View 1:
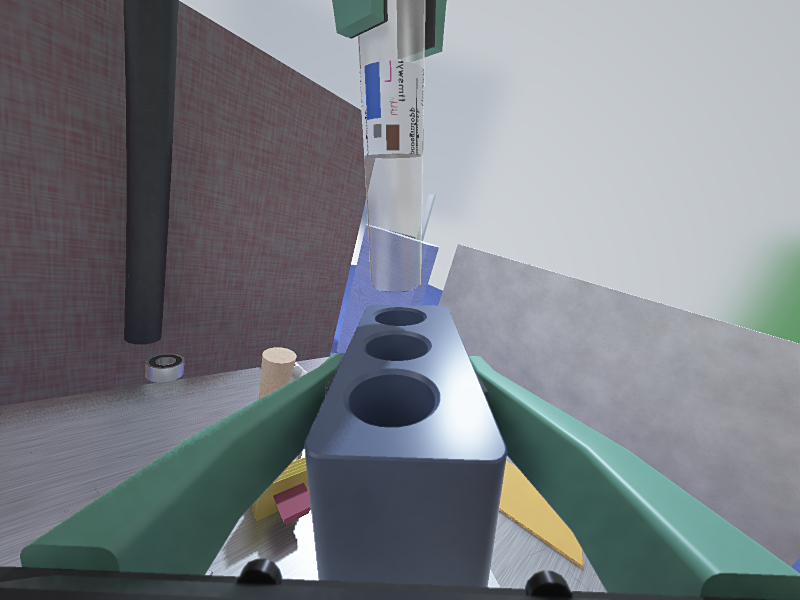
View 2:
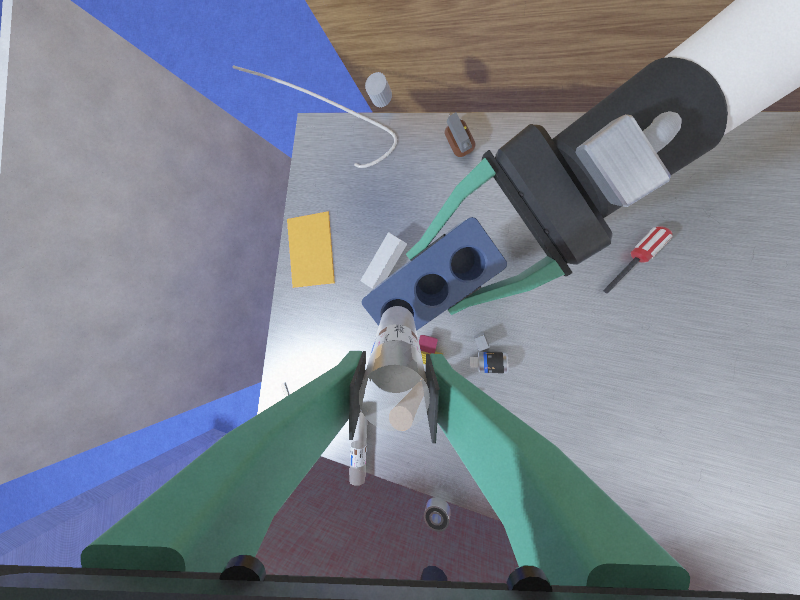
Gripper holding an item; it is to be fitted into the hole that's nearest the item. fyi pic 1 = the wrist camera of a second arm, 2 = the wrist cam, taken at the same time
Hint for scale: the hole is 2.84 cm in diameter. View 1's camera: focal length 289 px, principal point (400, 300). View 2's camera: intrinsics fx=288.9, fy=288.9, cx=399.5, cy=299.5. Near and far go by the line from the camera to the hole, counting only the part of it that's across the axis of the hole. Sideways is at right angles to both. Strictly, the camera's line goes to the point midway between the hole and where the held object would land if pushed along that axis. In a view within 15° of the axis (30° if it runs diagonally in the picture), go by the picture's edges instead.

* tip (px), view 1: (395, 284)

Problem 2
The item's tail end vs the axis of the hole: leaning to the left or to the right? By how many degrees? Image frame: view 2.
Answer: right, 4 deg

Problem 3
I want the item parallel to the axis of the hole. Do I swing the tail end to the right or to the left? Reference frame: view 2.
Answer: left
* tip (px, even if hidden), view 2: (397, 322)
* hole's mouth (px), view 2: (397, 315)
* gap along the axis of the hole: 18 mm
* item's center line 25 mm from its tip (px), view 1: (395, 239)
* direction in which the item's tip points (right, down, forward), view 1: [0.01, 0.92, 0.38]
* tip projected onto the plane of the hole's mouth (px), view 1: (395, 315)
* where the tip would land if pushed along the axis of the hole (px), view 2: (399, 316)
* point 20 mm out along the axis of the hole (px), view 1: (399, 281)

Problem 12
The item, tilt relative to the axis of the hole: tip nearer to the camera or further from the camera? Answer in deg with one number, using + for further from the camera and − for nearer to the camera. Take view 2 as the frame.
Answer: 4
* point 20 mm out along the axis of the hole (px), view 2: (395, 321)
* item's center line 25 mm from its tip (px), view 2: (397, 330)
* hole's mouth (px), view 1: (399, 315)

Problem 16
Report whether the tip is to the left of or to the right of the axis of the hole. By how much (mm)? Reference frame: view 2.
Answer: right, 2 mm
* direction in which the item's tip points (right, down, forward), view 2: [0.00, -0.15, 0.99]
